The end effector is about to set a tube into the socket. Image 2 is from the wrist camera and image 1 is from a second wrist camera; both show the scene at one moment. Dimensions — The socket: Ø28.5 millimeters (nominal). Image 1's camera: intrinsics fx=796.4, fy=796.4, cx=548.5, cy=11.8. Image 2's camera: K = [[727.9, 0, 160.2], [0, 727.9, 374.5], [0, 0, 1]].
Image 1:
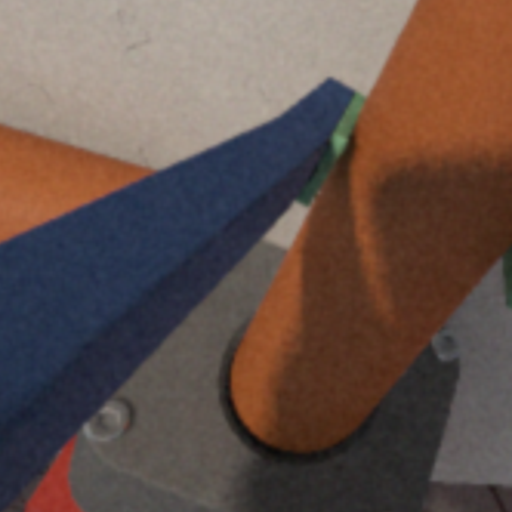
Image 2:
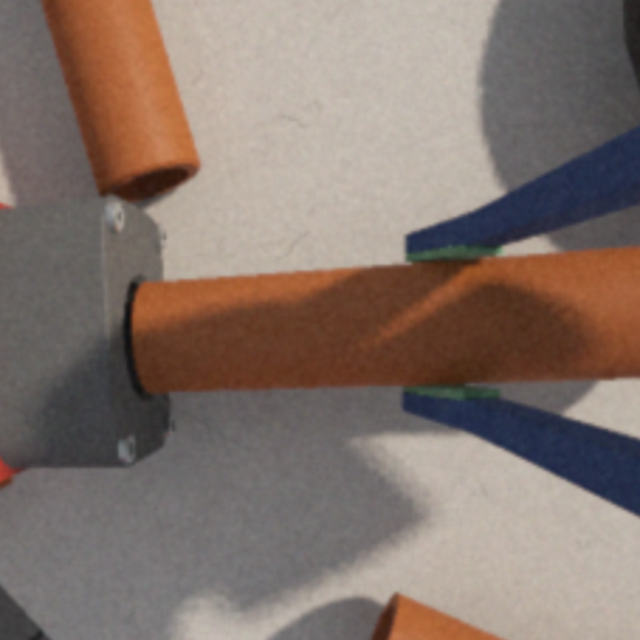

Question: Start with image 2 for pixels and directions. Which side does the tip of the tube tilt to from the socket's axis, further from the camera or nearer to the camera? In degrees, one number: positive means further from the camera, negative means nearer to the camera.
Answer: 0
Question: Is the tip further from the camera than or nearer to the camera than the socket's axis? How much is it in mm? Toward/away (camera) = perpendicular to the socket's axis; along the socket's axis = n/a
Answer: 0 mm
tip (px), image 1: (307, 373)
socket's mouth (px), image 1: (305, 375)
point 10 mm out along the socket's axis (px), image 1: (319, 353)
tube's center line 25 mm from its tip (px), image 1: (345, 315)
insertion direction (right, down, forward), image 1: [-0.45, 0.67, 0.59]
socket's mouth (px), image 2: (143, 337)
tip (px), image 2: (149, 337)
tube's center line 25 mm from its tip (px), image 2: (249, 332)
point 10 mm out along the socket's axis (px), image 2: (182, 335)
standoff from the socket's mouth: 2 mm
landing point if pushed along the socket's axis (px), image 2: (143, 338)
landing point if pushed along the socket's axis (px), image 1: (304, 376)
